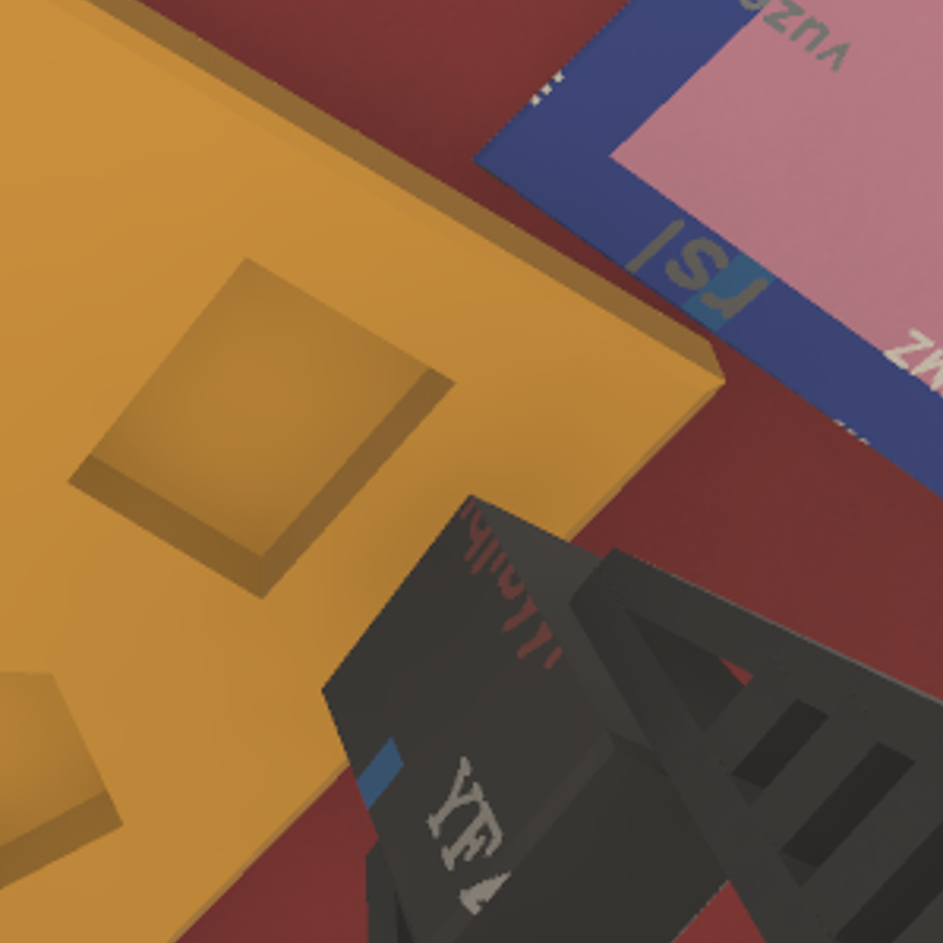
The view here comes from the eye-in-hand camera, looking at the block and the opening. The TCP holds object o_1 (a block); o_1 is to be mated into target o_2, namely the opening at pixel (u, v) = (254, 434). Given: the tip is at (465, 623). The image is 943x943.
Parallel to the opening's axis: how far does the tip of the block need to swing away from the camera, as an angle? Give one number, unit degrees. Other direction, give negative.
-1.0
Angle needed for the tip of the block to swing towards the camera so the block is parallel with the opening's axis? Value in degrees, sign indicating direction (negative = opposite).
1.0
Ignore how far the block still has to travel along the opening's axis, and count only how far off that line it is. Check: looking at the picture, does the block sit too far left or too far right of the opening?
Too far right
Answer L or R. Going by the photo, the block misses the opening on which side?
R
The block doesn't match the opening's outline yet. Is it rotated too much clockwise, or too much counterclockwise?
It's rotated too much counterclockwise.
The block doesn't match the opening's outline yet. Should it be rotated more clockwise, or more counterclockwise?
It should be rotated more clockwise.
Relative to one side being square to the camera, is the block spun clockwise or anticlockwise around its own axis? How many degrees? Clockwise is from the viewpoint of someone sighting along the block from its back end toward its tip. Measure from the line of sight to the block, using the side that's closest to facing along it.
33.5 deg anticlockwise
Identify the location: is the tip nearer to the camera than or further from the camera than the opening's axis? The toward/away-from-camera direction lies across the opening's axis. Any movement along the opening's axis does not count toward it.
further
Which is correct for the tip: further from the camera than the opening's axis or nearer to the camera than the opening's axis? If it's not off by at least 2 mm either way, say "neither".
further
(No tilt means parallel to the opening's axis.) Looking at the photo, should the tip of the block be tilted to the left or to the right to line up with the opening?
To the right.
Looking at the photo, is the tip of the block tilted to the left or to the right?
To the left.
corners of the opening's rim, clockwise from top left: (245, 256), (456, 382), (261, 599), (66, 482)
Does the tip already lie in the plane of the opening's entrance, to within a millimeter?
no
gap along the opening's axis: 8 mm
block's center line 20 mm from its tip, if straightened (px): (492, 797)
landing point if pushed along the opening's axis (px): (455, 562)
